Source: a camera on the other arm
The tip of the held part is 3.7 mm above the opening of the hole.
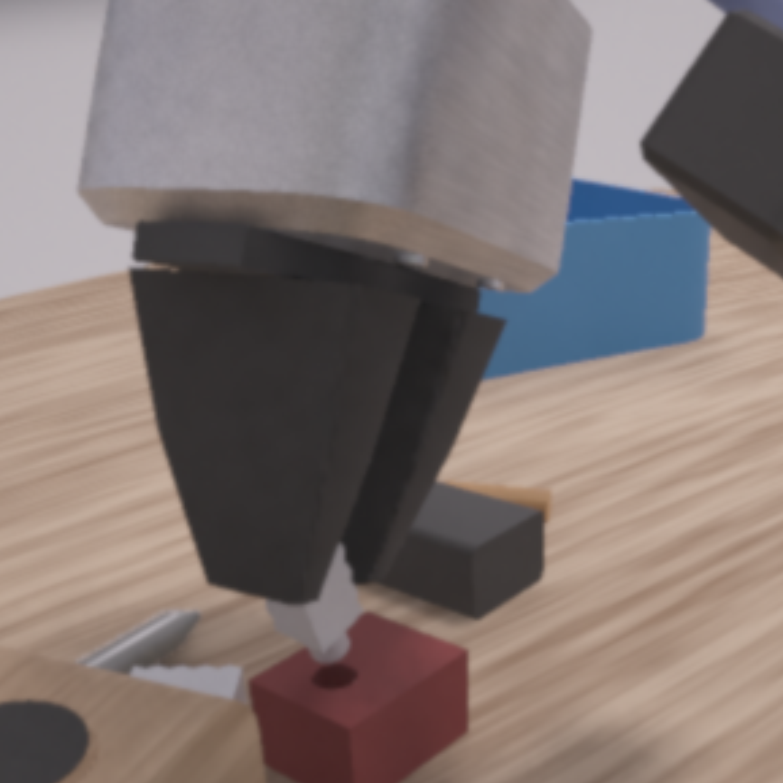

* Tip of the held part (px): [330, 648]
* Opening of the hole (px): [334, 676]
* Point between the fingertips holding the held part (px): [298, 585]
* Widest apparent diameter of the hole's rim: 46 px
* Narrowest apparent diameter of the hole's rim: 24 px
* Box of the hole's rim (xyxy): [311, 664, 356, 688]
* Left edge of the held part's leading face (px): [311, 652]
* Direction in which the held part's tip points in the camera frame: [0.17, 0.68, 0.72]
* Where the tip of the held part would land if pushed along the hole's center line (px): [331, 665]
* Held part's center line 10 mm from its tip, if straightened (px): [326, 601]

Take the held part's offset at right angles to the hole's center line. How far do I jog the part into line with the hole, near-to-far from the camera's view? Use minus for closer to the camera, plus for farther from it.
-4.0 mm

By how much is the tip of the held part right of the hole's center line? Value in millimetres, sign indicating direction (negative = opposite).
-0.3

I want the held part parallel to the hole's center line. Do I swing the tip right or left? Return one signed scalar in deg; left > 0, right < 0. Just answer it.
12

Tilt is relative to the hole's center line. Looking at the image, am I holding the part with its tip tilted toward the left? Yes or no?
No

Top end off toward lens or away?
toward

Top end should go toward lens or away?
away
